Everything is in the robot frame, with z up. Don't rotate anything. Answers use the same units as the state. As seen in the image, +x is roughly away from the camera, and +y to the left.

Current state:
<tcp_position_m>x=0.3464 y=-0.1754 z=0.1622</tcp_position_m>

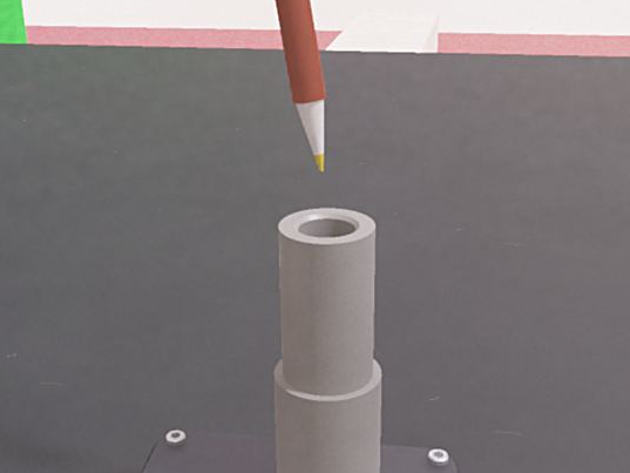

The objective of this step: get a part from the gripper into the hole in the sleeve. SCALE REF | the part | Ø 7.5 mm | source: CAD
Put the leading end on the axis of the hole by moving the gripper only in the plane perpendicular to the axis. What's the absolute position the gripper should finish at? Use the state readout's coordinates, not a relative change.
x=0.3385 y=-0.1774 z=0.1622
